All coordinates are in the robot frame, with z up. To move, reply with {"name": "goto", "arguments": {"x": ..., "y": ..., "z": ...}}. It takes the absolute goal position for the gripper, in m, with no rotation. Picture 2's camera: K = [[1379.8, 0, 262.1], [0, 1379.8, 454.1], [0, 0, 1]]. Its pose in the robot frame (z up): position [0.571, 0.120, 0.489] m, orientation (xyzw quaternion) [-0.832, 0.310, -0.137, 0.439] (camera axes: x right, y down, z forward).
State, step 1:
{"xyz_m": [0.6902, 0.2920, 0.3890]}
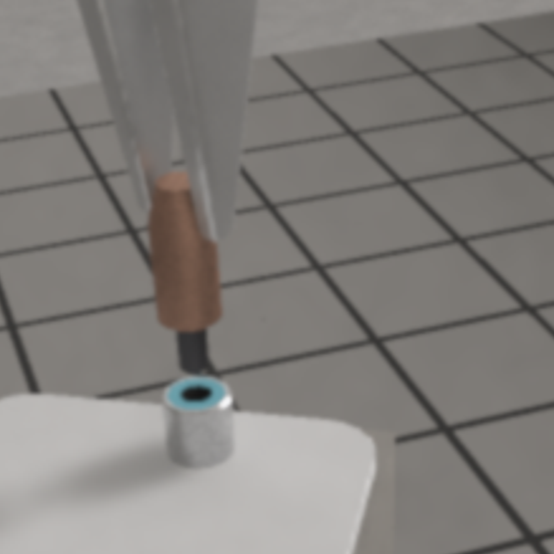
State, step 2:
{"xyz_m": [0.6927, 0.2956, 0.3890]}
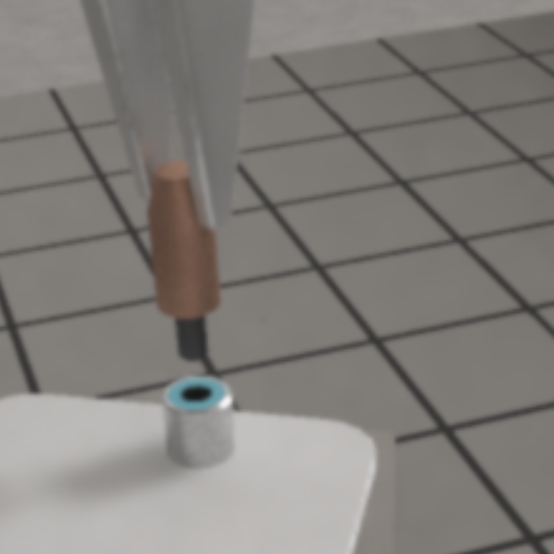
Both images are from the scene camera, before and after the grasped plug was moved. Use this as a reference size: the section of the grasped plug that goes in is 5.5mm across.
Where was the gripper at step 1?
[0.6902, 0.2920, 0.3890]

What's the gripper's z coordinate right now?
0.3890 m

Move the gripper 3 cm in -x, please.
{"name": "goto", "arguments": {"x": 0.6627, "y": 0.2956, "z": 0.3890}}
